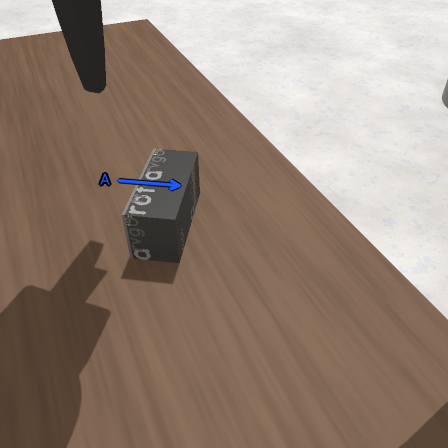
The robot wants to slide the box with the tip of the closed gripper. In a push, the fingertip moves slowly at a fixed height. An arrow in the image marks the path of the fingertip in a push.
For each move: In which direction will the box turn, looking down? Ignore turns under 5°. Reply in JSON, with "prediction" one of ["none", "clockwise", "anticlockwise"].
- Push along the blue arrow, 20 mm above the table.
{"prediction": "clockwise"}
